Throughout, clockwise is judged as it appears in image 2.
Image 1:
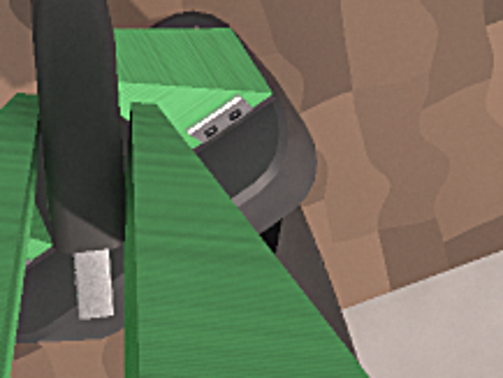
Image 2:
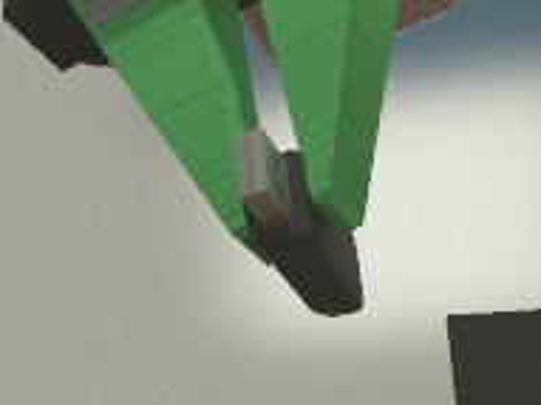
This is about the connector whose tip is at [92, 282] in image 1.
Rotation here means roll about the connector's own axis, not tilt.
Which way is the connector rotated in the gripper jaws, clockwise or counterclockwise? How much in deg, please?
Clockwise, 7°

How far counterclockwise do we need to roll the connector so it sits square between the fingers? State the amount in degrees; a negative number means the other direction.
7
